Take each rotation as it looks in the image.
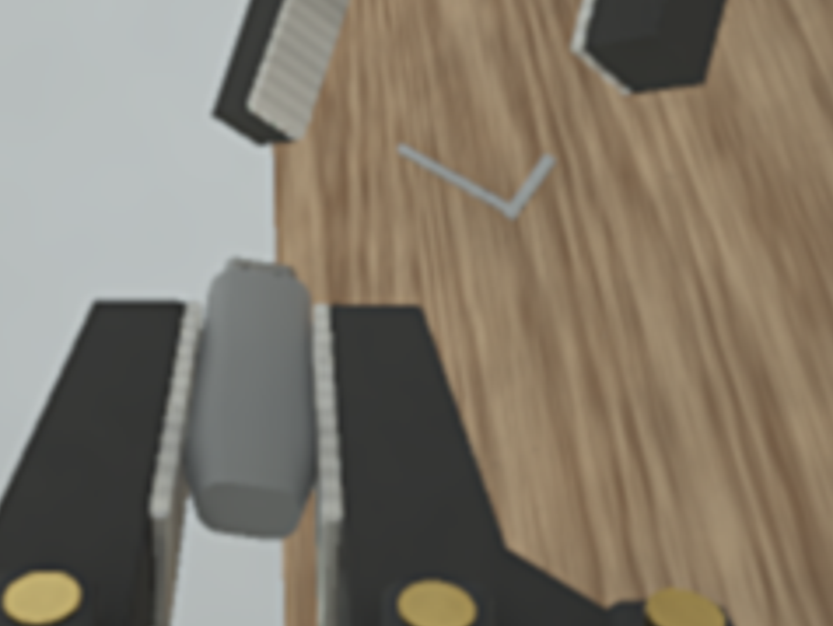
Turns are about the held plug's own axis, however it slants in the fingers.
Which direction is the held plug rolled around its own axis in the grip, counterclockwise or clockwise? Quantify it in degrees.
Clockwise, 8.4°
